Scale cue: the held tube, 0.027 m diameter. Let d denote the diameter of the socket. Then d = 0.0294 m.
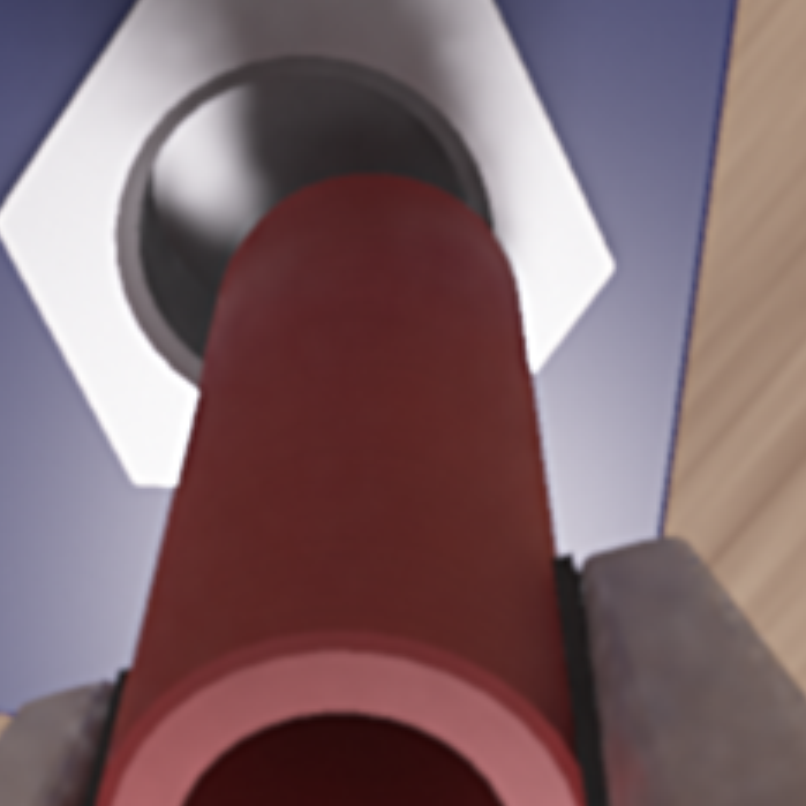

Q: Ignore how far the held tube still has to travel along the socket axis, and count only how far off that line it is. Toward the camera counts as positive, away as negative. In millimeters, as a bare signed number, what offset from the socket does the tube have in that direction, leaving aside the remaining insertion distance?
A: -7.0
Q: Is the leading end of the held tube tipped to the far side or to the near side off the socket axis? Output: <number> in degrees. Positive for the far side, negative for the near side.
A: -1
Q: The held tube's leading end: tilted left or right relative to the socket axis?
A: Right
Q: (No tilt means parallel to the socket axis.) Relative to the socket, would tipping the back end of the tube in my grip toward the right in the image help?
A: Yes
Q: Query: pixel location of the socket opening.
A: (303, 244)
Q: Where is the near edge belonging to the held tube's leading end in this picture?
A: (369, 173)
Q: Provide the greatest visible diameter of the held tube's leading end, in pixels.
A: 307 px
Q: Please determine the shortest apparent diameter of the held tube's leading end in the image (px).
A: 289 px
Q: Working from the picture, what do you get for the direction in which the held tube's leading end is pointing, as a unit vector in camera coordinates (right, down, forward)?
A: [0.07, -0.37, 0.93]
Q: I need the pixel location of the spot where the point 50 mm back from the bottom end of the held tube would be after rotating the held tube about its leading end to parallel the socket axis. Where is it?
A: (381, 547)
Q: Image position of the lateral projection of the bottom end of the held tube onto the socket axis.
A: (303, 246)
